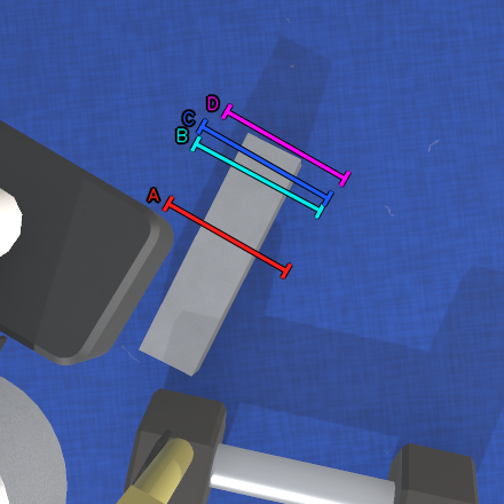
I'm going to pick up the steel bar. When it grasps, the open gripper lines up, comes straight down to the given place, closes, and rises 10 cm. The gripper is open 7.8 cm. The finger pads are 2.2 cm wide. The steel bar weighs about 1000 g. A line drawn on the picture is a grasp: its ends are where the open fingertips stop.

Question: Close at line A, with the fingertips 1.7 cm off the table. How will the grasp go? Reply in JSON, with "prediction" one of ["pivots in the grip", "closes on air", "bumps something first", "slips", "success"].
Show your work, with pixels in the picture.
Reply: Open fingertips: (168, 203) and (286, 271)
Way in: clear.
The fingers overlap it by 1.3 cm from their tips.
Width at the pads: 3.3 cm
Once gripped, the pads press on it head-on.
Weight: about 1000 g
Center of mass: (222, 254), 1.0 cm horizontally from the middle of where it's gripped
The pads can hold that.
Answer: {"prediction": "success"}
